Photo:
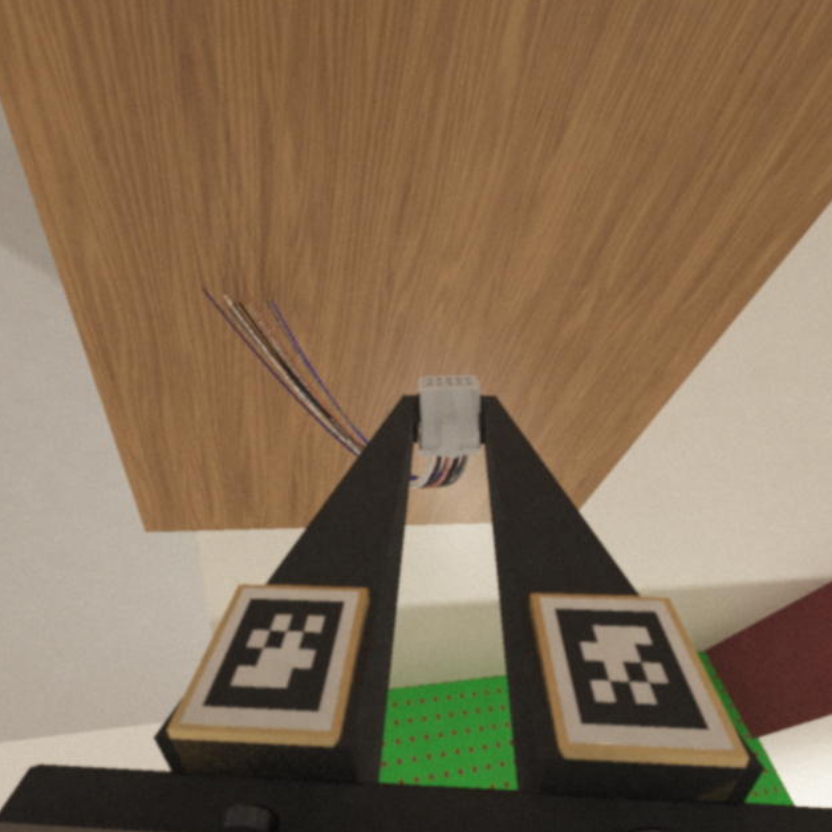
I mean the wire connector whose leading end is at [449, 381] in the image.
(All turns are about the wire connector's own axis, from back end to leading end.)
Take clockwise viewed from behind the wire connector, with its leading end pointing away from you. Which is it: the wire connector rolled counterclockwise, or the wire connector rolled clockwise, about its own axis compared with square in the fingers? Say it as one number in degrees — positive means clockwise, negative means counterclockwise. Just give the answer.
4
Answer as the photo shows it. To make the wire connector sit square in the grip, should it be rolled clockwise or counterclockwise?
Clockwise
